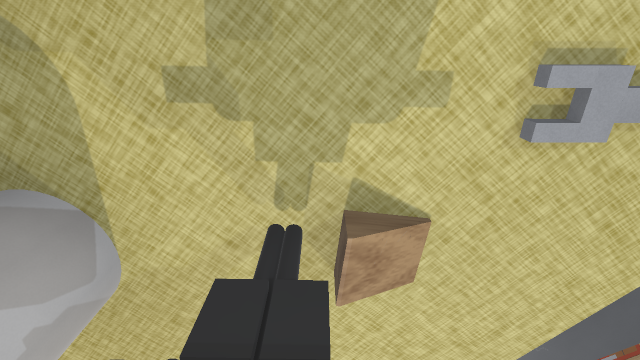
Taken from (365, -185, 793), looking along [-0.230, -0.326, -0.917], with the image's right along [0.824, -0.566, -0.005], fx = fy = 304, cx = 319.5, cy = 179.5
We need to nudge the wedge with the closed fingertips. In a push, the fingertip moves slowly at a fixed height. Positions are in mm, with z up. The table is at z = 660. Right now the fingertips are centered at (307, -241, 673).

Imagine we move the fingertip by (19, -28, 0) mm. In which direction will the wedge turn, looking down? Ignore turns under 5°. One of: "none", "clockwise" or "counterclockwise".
none
